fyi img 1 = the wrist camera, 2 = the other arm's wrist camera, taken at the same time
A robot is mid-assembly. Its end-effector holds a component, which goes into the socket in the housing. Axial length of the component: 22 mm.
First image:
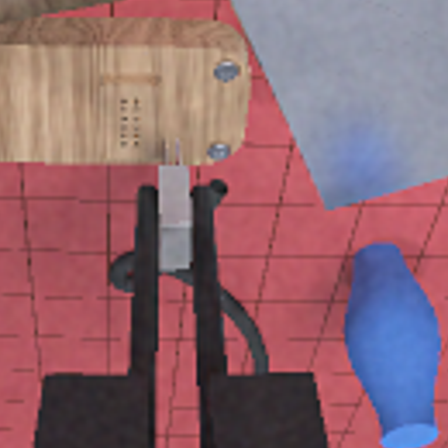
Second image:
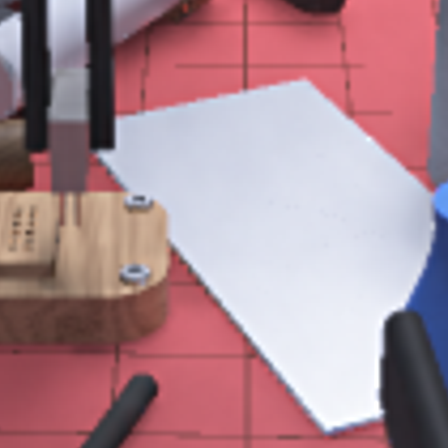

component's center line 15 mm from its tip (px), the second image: (70, 129)
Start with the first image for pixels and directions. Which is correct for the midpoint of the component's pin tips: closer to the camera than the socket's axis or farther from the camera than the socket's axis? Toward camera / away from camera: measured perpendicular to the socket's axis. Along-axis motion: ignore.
farther
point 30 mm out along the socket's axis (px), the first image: (127, 234)
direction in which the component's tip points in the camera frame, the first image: [-0.03, -0.73, 0.68]
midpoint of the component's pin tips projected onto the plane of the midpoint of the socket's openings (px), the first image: (170, 136)
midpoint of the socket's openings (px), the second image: (23, 227)
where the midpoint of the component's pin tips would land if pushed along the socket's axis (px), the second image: (72, 239)
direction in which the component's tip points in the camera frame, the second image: [0.01, 0.84, 0.54]
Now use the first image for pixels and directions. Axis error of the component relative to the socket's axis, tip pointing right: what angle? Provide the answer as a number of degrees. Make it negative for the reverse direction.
-1.2
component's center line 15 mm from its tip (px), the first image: (174, 219)
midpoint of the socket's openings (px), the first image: (129, 123)
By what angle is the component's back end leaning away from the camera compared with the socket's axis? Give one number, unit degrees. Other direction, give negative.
4.0
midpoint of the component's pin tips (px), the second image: (71, 203)
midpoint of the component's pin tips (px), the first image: (171, 161)
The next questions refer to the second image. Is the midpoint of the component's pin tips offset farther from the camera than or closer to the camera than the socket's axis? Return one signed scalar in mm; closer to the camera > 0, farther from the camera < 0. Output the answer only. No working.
4.6
